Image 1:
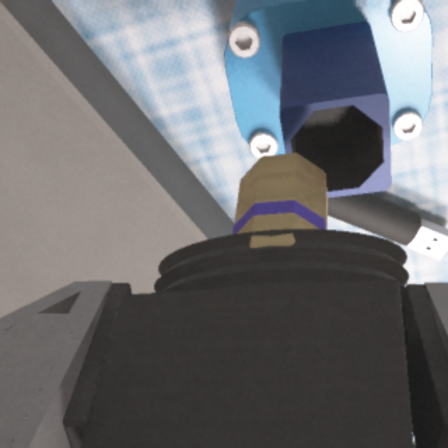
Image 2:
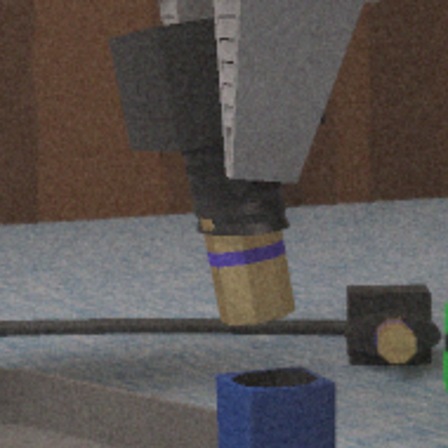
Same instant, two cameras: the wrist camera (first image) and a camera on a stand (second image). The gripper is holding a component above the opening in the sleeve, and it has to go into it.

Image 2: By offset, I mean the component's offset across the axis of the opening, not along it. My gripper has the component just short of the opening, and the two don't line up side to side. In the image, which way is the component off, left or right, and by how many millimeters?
Left, 2.8 mm
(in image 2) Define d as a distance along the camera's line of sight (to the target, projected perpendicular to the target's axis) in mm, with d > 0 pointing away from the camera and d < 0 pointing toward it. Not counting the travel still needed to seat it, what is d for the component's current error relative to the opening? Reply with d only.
8.9
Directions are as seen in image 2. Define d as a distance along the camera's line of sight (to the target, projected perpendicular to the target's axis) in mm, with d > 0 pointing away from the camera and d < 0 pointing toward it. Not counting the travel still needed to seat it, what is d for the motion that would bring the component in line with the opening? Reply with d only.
-8.9
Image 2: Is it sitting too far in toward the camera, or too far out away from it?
Too far out away from it
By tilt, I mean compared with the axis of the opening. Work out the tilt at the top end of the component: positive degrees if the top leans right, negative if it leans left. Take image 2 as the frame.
-9°
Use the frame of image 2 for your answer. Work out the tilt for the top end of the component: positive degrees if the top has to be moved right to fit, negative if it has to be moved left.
+9°
